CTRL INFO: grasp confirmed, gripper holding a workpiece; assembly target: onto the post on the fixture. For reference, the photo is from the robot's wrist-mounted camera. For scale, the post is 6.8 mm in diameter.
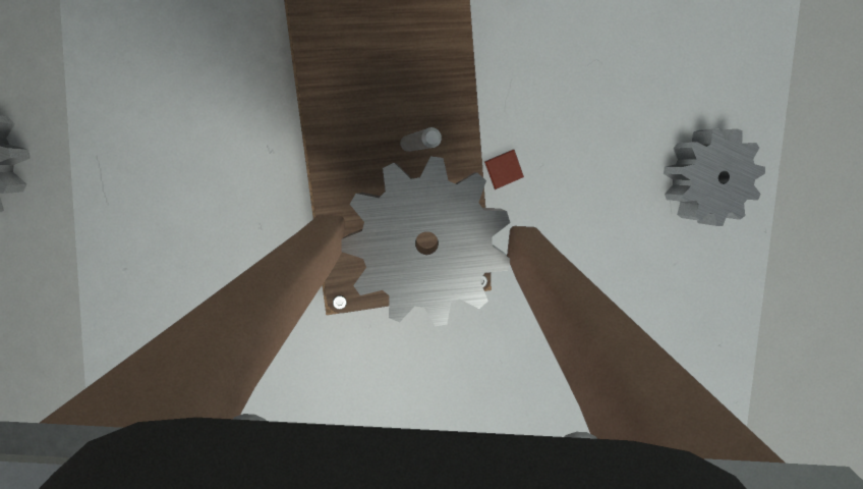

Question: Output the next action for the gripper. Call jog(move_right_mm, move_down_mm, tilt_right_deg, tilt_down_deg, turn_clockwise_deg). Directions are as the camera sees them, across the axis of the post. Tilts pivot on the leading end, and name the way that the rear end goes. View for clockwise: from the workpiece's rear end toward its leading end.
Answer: jog(3.4, -33.4, 12, 1, 0)
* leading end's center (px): (427, 237)
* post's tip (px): (432, 137)
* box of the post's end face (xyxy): [425, 130, 438, 144]
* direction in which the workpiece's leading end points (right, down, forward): [0.00, -0.13, 0.99]
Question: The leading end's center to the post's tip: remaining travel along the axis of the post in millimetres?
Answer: Unclear from nearly end-on: about 0 to 19 mm. A side view would settle it.
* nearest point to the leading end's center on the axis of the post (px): (437, 136)
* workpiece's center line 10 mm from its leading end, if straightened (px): (433, 241)
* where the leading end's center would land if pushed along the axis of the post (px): (422, 234)
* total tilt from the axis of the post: 12°
